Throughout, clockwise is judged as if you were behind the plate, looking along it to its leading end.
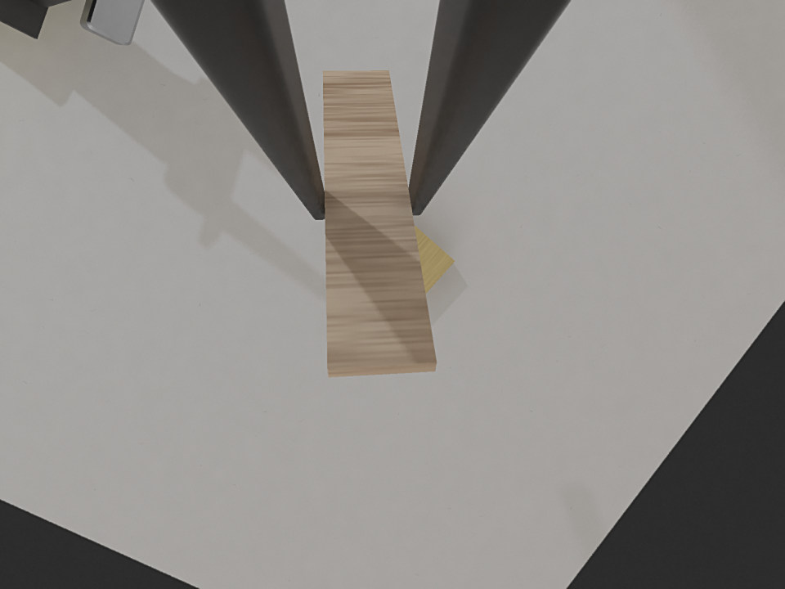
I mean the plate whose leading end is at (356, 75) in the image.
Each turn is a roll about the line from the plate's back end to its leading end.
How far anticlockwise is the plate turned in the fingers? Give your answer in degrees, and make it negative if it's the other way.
-2

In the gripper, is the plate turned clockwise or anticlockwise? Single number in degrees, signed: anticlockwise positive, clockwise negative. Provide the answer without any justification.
-2
